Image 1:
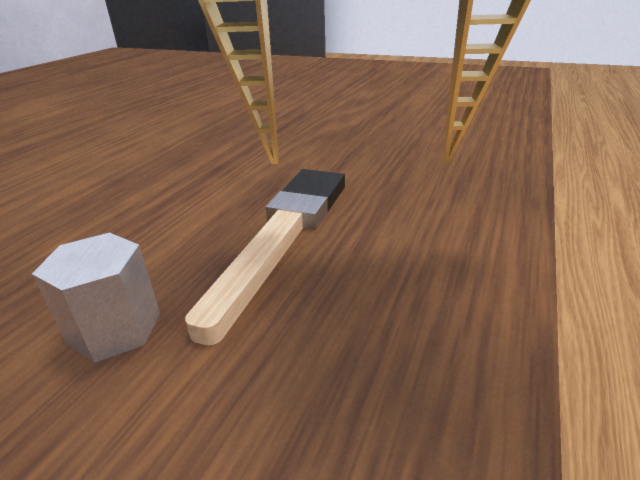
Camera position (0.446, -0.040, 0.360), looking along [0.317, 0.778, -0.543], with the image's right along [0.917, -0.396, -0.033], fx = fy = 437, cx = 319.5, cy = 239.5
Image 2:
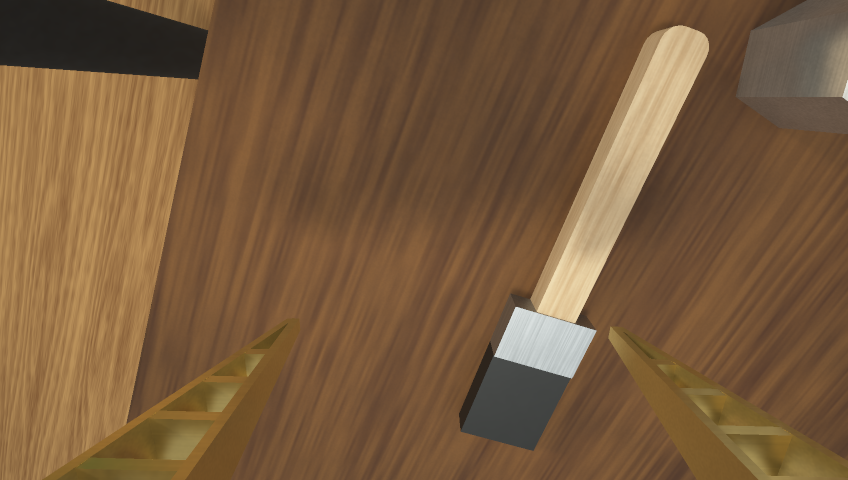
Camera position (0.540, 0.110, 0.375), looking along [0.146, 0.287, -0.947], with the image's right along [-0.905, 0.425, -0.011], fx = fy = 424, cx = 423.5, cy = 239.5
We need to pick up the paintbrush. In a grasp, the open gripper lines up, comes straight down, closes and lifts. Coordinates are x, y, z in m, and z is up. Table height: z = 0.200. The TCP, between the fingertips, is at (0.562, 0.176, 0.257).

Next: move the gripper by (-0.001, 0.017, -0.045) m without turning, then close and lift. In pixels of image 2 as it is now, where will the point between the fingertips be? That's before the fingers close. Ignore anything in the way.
(466, 305)

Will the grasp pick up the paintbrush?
No.
